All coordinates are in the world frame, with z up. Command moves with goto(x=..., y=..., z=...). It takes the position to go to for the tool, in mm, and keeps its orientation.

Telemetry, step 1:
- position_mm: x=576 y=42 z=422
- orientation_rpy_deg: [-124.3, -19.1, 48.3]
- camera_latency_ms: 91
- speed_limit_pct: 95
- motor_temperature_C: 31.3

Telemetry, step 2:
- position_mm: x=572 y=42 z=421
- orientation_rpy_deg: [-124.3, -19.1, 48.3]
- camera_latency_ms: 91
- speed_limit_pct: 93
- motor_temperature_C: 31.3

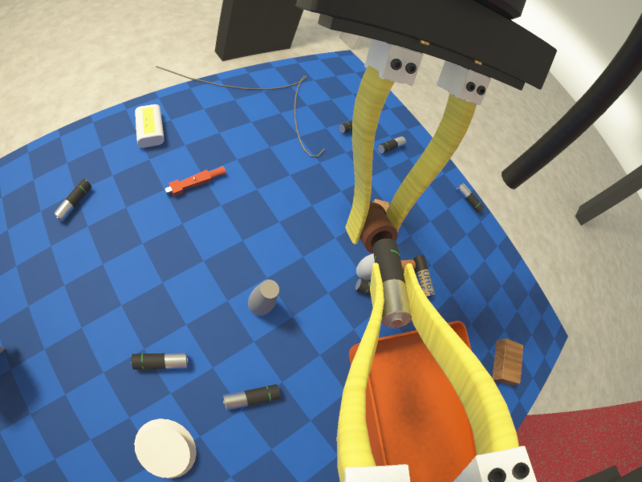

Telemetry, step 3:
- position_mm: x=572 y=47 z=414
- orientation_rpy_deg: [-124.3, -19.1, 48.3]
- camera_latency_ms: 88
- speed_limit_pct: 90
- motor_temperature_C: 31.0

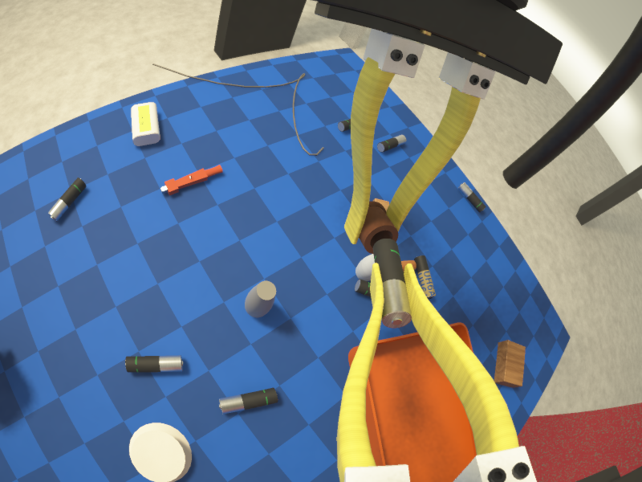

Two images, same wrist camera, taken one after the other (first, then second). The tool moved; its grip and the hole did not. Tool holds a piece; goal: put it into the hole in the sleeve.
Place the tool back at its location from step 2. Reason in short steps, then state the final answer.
Now at x=572 y=47 z=414
Move by x=0 y=-5 z=7
x: 572 + 0 = 572
y: 47 - 5 = 42
z: 414 + 7 = 421
Answer: goto(x=572, y=42, z=421)
